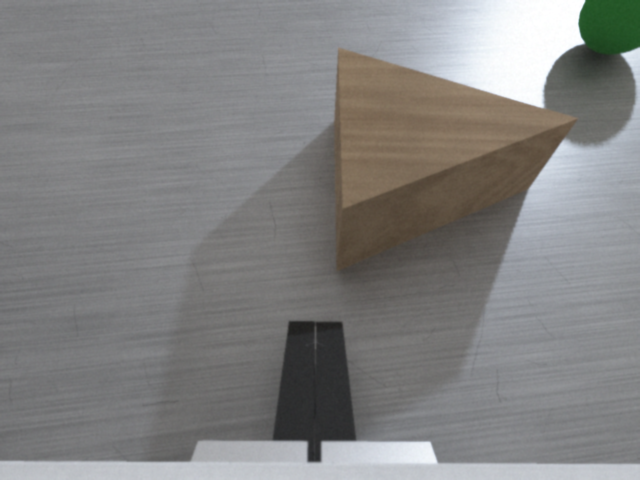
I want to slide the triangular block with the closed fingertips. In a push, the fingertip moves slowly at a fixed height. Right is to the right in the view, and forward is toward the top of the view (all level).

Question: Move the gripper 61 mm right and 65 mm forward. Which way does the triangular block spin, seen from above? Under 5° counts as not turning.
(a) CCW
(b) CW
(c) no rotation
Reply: a
